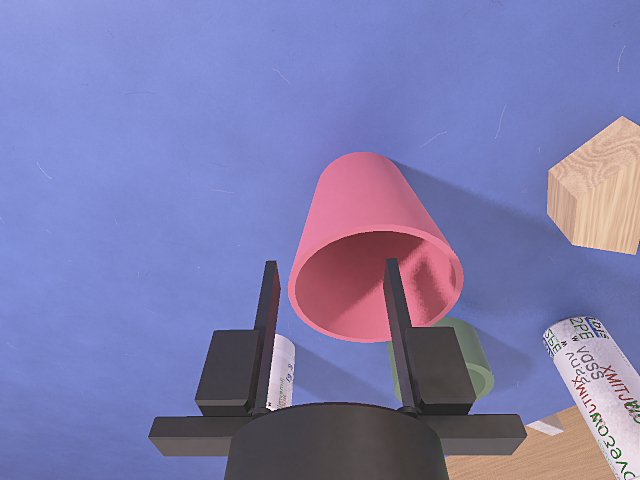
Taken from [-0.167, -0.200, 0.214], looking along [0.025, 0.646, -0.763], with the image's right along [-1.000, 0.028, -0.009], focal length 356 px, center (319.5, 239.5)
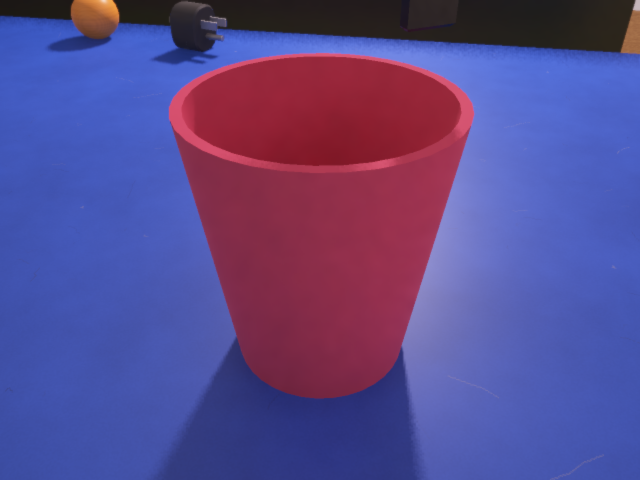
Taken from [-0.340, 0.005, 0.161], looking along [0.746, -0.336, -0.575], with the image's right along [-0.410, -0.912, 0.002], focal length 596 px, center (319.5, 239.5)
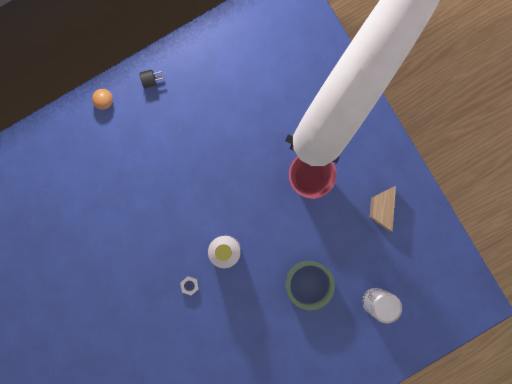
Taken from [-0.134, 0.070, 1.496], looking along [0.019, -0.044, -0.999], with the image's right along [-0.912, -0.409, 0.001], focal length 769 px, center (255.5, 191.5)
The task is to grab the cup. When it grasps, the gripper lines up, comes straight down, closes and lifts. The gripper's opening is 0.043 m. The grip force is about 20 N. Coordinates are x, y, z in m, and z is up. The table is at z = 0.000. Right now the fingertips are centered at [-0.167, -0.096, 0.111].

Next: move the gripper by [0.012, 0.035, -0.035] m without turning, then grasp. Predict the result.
It's held firmly, and lifts cleanly.

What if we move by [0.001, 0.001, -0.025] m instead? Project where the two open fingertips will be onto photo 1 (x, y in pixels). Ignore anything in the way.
[282, 236] and [374, 234]

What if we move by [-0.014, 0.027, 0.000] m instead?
[316, 313] and [410, 311]

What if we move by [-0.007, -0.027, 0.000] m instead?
[290, 221] and [409, 218]

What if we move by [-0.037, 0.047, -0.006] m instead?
[362, 328] and [448, 327]
